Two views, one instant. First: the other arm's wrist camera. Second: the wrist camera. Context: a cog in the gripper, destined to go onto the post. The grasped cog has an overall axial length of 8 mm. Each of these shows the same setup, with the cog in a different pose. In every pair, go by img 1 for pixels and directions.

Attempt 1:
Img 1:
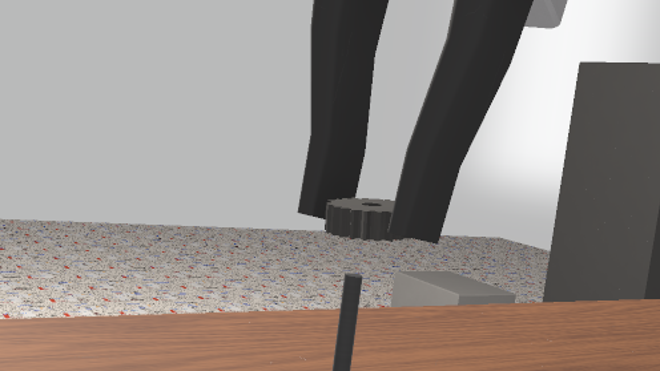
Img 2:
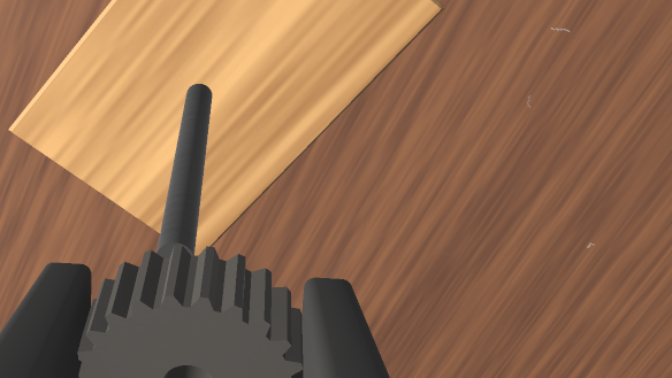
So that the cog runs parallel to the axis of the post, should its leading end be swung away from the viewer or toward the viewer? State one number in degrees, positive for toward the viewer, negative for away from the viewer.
3
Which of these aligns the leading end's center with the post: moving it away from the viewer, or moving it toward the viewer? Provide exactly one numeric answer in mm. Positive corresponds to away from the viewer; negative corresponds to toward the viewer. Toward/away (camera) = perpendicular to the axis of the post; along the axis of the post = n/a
2.4
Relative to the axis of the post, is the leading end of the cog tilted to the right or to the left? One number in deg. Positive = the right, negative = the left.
4

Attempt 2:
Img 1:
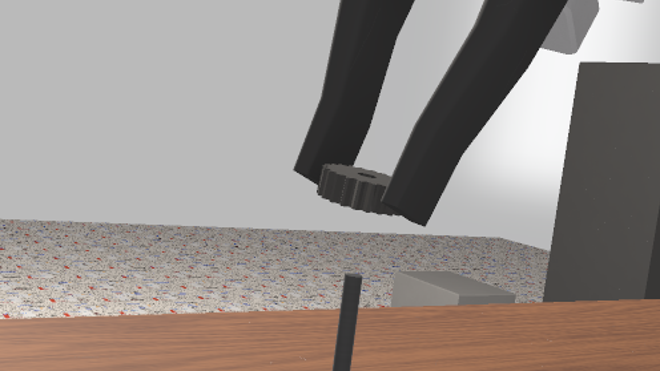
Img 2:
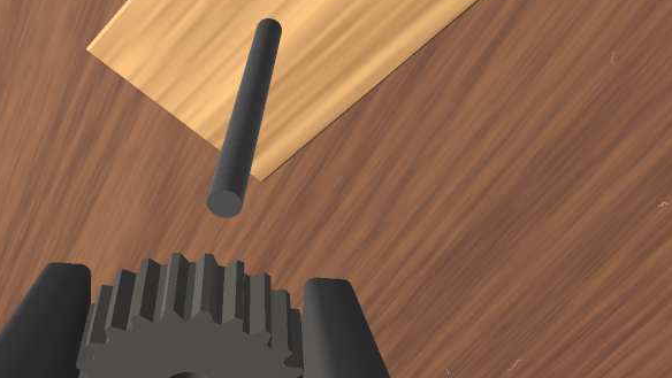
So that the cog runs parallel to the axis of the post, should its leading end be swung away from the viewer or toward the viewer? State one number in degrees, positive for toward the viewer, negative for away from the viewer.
5
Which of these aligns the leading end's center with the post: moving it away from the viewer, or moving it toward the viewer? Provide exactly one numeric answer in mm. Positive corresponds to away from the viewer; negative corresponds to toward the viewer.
1.2
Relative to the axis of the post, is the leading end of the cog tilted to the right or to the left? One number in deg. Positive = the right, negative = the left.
-6

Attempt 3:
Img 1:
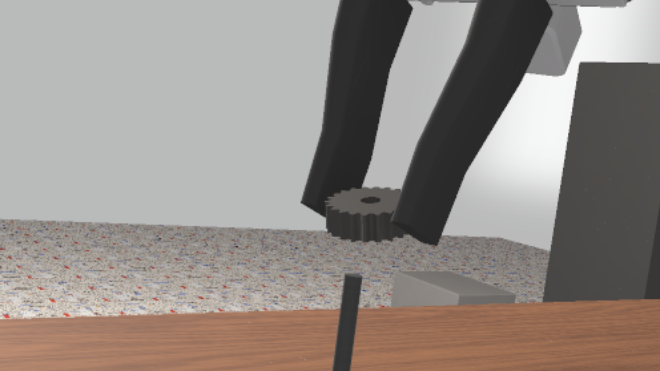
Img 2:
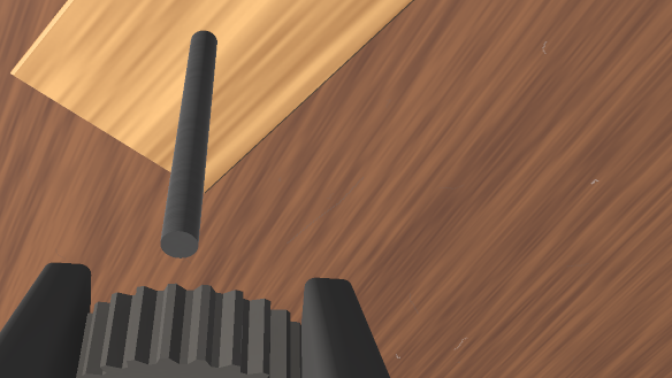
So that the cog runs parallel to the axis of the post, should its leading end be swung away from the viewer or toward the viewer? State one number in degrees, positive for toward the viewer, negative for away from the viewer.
13
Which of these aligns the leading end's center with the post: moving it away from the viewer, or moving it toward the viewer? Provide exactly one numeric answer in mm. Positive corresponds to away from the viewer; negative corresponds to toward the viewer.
0.9
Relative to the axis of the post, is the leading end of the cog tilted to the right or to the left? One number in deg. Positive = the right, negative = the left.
9

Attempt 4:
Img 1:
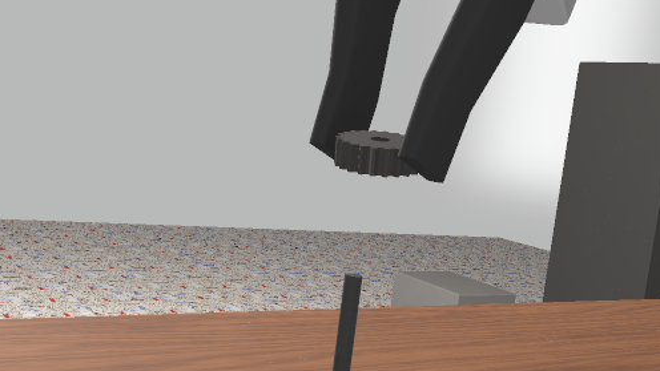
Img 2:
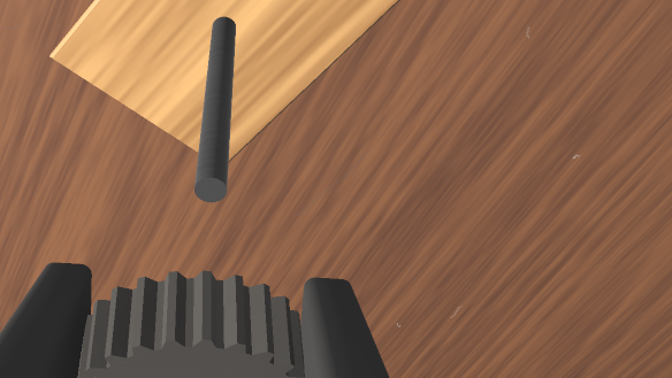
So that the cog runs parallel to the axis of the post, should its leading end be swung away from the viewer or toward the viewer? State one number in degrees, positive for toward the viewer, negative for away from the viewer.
11
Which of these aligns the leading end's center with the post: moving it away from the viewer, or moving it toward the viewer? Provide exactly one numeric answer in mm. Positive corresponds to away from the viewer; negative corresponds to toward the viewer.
-5.6
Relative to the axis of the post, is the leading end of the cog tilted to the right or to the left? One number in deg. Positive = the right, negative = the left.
3

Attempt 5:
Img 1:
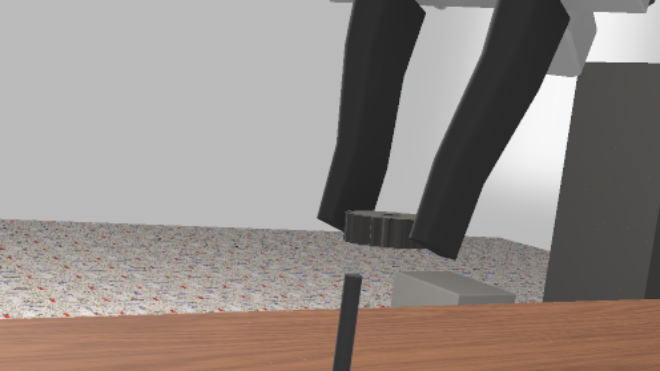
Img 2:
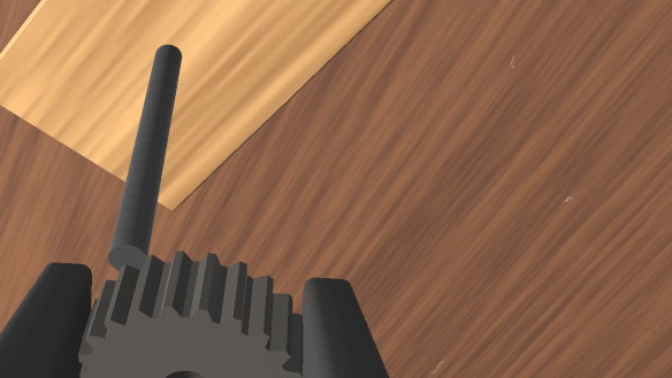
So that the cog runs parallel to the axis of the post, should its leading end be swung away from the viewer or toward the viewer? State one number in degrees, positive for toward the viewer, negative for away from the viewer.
-2
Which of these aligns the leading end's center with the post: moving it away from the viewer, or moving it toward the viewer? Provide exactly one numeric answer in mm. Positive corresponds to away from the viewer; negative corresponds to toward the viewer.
5.4
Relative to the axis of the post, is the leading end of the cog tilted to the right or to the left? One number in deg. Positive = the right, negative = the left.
3
